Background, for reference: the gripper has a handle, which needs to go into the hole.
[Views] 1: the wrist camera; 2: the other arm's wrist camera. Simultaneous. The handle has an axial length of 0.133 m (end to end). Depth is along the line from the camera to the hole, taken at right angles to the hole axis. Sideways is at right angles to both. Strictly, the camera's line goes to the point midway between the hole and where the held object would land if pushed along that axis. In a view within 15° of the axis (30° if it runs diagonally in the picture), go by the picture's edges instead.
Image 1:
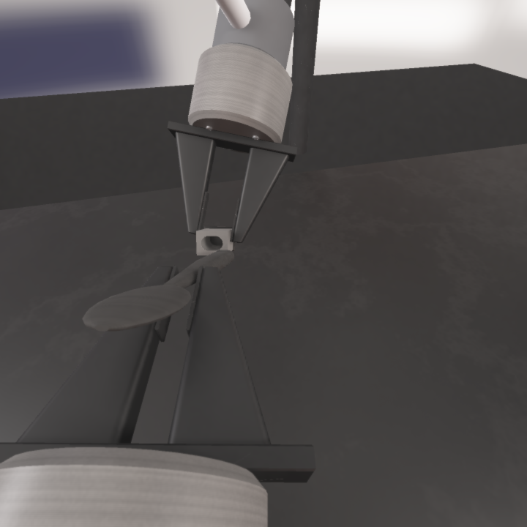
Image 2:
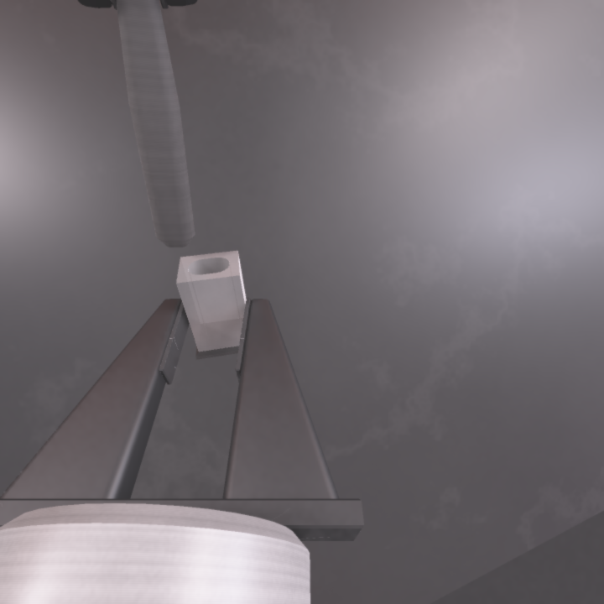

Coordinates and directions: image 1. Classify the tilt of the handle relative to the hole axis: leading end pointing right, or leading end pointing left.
Right
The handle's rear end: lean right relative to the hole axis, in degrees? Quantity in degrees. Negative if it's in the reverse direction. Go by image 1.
-7
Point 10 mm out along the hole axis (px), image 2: [203, 242]
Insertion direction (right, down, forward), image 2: [0.02, 0.76, 0.64]
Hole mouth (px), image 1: [211, 243]
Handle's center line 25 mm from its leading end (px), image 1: [216, 261]
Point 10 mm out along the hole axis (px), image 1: [209, 244]
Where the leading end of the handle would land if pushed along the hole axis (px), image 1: [227, 254]
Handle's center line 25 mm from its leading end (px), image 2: [166, 176]
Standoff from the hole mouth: 6.3 mm
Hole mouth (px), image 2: [209, 265]
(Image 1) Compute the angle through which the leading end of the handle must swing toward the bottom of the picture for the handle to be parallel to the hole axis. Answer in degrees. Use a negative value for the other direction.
0
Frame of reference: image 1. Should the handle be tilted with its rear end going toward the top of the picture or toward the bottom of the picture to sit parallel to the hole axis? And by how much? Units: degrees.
0 deg
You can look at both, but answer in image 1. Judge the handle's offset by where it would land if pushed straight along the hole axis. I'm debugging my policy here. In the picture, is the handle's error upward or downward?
Downward
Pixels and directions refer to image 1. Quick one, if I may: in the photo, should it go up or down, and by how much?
Up, 7.8 mm
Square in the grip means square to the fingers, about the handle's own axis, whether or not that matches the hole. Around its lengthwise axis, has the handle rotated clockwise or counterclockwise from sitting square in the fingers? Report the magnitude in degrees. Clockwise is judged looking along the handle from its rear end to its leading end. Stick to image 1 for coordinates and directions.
0 deg
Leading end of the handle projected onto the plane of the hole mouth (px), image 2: [181, 258]
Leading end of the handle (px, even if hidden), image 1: [225, 255]
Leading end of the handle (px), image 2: [177, 243]
